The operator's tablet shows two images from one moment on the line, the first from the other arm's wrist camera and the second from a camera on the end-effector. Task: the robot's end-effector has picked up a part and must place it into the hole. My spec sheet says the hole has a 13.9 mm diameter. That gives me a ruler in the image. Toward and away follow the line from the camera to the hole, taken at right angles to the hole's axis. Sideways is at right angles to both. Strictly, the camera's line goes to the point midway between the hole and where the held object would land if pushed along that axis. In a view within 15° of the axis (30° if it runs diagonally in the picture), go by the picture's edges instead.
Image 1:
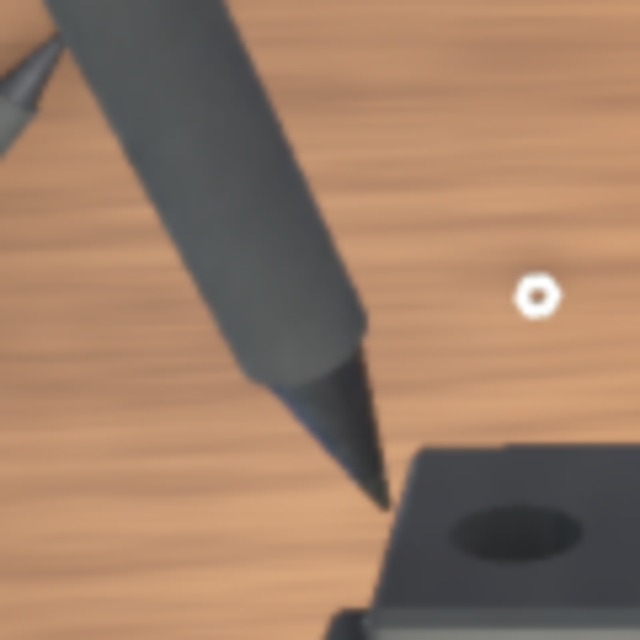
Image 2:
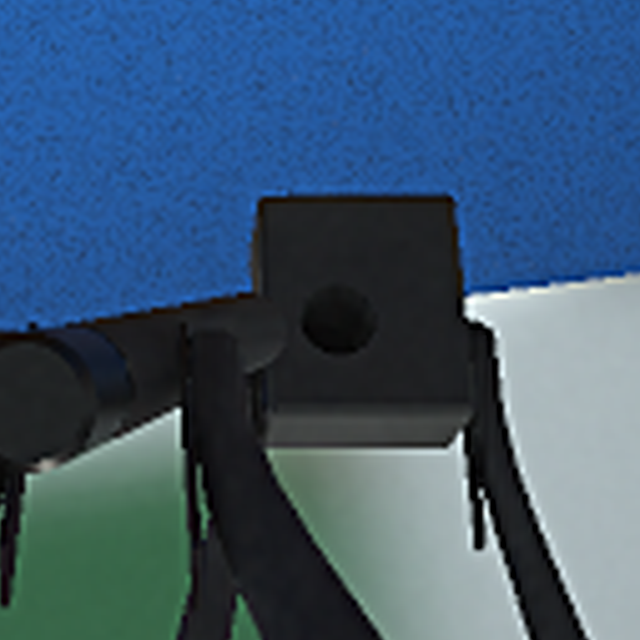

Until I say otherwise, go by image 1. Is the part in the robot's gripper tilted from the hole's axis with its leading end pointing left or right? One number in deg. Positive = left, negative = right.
-16
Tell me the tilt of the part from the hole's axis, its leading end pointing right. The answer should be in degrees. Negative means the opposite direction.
16
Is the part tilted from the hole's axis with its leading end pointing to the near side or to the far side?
far side
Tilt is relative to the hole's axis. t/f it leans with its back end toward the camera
true
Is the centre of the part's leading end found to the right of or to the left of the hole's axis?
left
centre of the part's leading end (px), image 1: [386, 507]
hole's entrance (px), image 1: [516, 532]
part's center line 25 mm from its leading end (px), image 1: [295, 325]
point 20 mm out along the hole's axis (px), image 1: [510, 350]
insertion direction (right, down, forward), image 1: [0.03, 0.94, 0.34]
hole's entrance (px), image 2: [338, 319]
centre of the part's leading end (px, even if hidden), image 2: [269, 323]
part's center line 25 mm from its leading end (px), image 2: [246, 331]
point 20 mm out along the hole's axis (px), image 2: [351, 281]
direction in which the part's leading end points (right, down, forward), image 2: [0.30, 0.06, 0.95]
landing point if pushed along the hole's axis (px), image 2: [267, 330]
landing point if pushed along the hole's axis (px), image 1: [388, 542]
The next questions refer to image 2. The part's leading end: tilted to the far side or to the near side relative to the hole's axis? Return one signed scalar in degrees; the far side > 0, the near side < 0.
25
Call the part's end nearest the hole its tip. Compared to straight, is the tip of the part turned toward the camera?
No
